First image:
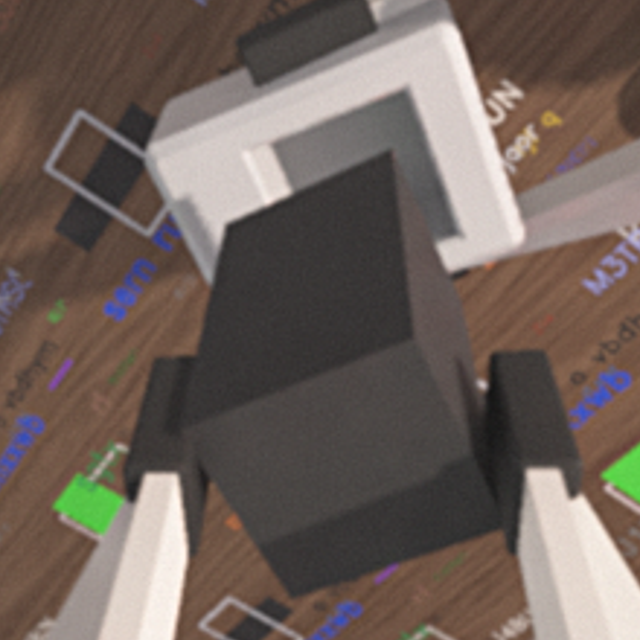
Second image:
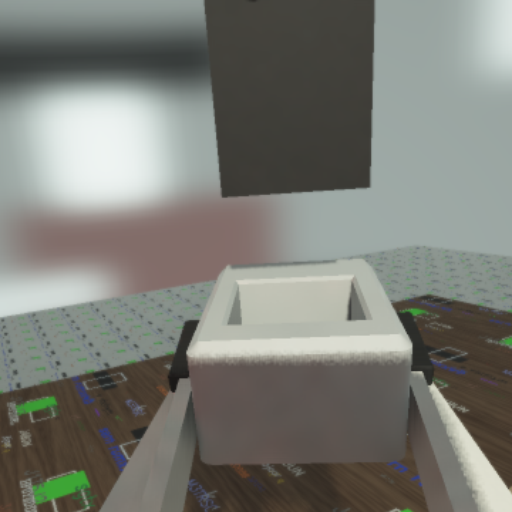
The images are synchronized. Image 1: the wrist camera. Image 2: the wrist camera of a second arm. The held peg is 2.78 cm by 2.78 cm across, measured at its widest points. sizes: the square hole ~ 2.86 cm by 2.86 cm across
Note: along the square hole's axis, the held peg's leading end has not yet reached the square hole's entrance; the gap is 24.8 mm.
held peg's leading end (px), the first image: [345, 262]
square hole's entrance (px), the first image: [356, 196]
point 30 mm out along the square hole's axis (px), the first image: [358, 273]
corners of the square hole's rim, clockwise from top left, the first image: [248, 153], [405, 89], [460, 237], [312, 291]
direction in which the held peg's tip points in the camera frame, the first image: [0.04, -0.56, 0.83]
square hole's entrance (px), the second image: [295, 297]
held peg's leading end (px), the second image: [291, 183]
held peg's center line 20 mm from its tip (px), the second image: [287, 77]
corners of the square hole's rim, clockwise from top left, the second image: [238, 281], [351, 276], [367, 318], [225, 323]
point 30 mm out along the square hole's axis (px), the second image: [290, 158]
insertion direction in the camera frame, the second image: [0.07, 0.91, 0.41]
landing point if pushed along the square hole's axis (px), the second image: [295, 294]
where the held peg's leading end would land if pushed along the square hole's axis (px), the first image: [344, 200]
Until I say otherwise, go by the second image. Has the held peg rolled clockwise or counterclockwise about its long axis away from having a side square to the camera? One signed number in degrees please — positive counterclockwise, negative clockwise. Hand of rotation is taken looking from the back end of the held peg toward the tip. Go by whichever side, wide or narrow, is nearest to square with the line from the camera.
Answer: +3
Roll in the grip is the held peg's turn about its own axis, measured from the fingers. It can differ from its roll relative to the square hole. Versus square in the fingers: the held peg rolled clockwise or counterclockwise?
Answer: counterclockwise
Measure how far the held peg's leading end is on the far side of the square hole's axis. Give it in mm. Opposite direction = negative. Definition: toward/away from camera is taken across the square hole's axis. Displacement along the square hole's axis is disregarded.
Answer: +2
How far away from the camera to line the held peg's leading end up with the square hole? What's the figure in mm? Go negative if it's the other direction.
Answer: -2
